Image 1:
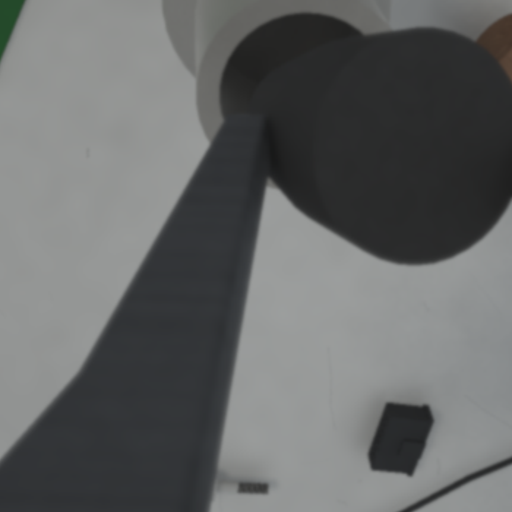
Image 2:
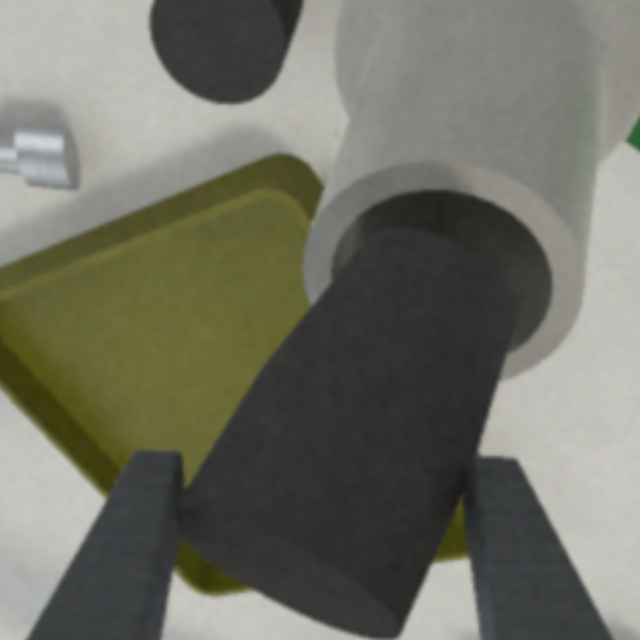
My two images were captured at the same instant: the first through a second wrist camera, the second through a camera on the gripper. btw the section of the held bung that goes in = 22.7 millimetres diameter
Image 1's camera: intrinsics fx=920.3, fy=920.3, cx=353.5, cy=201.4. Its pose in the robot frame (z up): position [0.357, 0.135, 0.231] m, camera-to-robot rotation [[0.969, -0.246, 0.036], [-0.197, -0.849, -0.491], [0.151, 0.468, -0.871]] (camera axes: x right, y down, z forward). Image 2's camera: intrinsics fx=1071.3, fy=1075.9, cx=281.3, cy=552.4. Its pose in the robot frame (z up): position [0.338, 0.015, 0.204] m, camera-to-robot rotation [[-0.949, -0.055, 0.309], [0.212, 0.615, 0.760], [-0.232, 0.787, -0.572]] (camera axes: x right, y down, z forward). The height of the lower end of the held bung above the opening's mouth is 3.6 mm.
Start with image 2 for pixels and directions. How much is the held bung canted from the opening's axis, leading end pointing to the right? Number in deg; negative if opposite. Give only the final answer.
+13
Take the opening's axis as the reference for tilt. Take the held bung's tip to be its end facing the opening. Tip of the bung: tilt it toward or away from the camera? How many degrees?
Away, 19°
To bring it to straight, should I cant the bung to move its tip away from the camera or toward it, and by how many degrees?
Tip away from the camera, 19°
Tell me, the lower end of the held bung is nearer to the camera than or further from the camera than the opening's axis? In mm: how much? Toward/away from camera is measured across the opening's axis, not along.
2.7 mm nearer
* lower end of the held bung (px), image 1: (308, 124)
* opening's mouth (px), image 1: (305, 95)
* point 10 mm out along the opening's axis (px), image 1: (313, 124)
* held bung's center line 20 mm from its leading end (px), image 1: (369, 137)
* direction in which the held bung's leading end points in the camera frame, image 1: [-0.39, -0.15, 0.91]
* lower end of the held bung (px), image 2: (437, 287)
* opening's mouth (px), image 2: (439, 286)
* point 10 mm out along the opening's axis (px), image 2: (424, 351)
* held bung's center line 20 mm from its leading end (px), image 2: (349, 453)
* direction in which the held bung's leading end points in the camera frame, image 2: [0.46, -0.86, 0.24]
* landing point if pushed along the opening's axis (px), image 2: (442, 265)
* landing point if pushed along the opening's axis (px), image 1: (305, 114)
